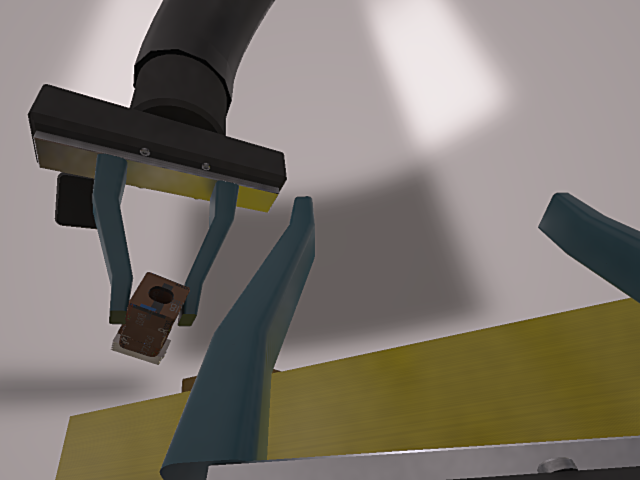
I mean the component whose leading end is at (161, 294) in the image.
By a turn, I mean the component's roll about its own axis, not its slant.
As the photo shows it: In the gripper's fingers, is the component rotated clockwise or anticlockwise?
Clockwise
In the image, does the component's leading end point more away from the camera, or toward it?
Toward
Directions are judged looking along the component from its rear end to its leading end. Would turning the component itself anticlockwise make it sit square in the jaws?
No
